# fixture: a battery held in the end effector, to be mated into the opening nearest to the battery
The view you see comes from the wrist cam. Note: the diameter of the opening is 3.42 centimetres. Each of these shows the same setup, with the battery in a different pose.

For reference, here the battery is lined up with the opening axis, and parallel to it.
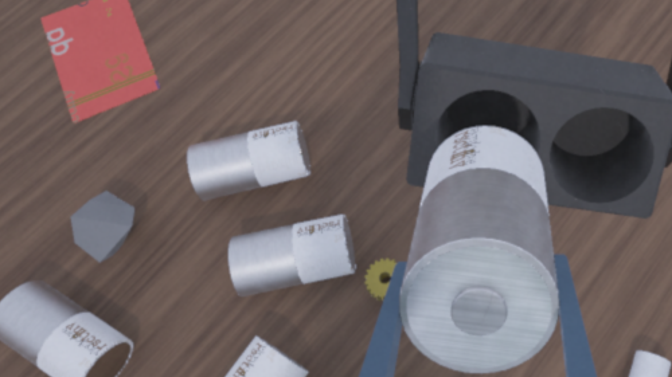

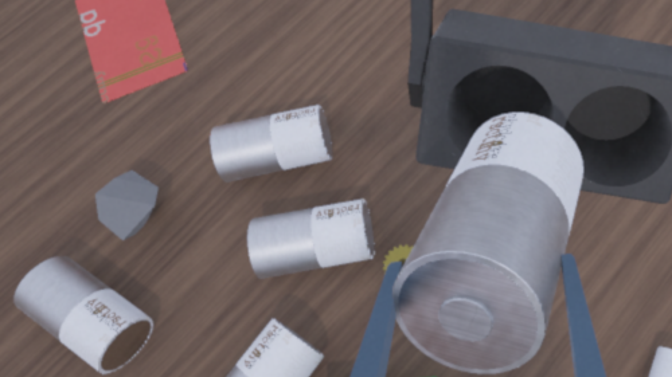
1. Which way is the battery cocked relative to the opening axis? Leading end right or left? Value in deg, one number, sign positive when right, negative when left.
9
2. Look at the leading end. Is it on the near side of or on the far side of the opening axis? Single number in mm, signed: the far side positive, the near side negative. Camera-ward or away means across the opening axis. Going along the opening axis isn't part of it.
3
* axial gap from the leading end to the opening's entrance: 26 mm

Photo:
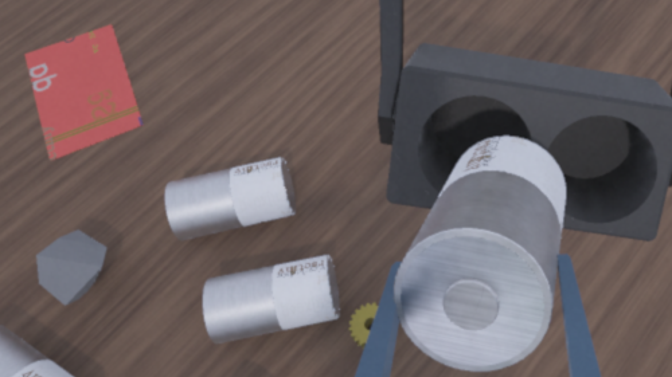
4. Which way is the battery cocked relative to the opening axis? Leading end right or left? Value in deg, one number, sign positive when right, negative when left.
7
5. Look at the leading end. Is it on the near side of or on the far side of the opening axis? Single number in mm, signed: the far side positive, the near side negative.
8
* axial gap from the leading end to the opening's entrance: 10 mm

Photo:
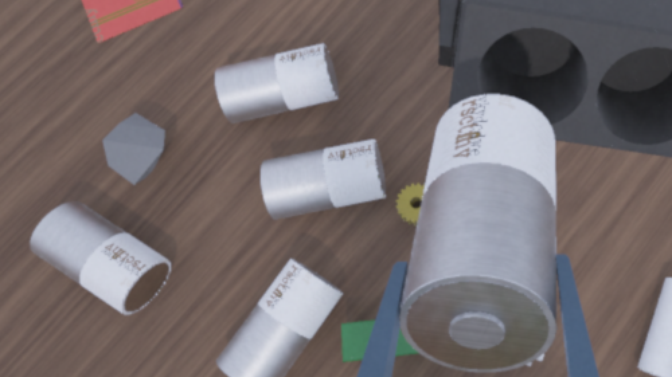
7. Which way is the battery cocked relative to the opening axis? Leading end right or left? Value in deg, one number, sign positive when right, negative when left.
2
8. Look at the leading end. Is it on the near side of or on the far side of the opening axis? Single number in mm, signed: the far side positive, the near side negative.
5
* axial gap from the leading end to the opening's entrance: 30 mm
